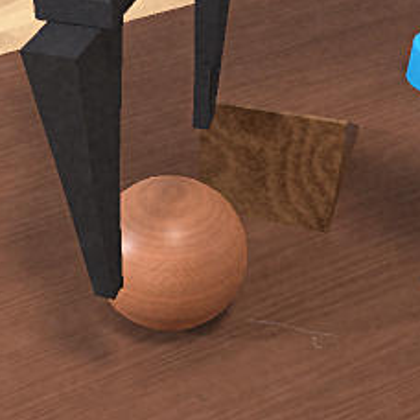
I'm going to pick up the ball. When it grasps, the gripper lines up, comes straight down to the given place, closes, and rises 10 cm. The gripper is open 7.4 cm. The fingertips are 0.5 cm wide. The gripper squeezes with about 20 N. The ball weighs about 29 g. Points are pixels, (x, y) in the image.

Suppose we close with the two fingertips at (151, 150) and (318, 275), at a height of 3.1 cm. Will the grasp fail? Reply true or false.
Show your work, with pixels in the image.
Way in: clear.
The fingers overlap it by 0.6 cm from their tips.
They meet a corner or a slope.
That's too steep for friction to hold.
Answer: true
